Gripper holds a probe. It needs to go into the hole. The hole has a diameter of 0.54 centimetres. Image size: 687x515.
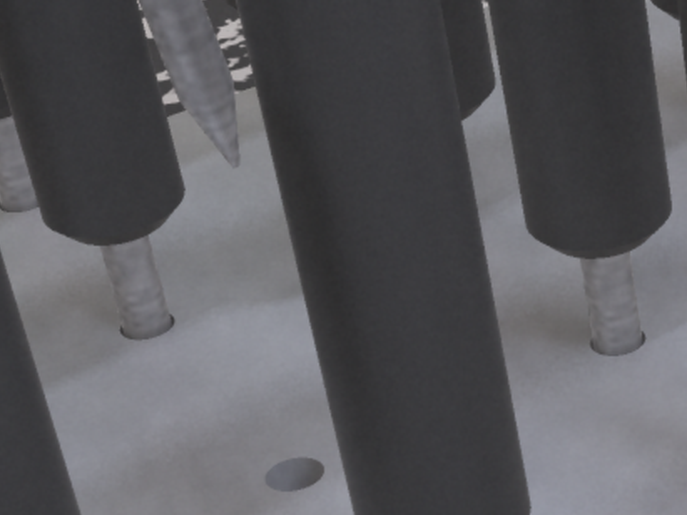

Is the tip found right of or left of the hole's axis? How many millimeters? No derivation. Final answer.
Right, 1.3 mm

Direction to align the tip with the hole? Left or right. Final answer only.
Left

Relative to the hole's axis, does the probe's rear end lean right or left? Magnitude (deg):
Left, 8°

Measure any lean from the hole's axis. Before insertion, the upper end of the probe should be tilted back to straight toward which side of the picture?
Right

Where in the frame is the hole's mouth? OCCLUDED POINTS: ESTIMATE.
(294,474)

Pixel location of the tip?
(236,165)

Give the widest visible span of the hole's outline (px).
61 px

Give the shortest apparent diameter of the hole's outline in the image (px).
32 px

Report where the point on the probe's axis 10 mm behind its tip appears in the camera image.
(193,58)

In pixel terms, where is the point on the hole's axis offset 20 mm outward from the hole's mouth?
(248,283)

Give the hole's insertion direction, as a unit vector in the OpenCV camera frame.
[0.08, 0.79, 0.61]

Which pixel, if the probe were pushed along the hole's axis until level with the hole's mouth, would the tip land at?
(309,473)
